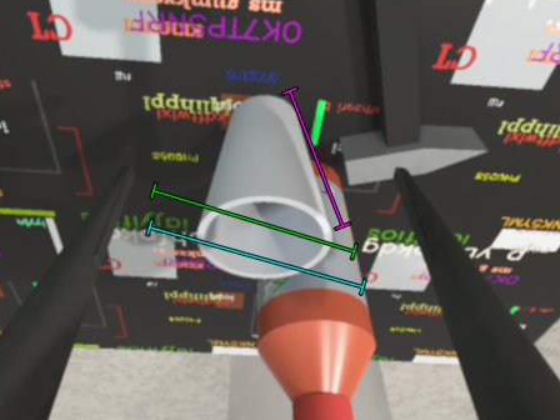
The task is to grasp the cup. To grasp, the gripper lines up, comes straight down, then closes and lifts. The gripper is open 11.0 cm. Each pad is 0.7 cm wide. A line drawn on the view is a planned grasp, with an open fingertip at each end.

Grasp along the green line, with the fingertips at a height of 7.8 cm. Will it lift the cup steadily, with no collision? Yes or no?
Yes
